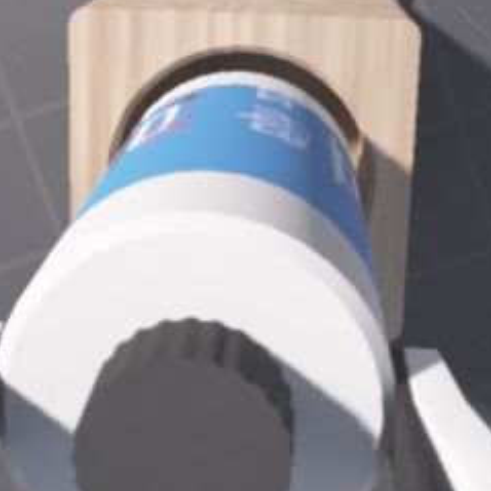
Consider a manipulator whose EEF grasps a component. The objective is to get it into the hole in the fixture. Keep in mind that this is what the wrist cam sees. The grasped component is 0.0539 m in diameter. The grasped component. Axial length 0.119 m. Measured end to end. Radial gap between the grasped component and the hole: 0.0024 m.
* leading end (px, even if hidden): (238, 185)
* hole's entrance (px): (241, 178)
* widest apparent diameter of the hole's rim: 255 px
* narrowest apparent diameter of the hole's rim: 244 px
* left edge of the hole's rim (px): (116, 153)
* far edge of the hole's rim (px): (217, 295)
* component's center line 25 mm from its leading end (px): (231, 219)
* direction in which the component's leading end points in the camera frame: [0.03, -0.21, 0.98]
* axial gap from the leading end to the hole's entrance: 0 mm
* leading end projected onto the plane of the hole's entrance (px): (238, 185)

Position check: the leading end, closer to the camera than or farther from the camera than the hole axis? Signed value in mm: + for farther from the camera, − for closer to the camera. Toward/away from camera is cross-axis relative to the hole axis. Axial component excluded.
2
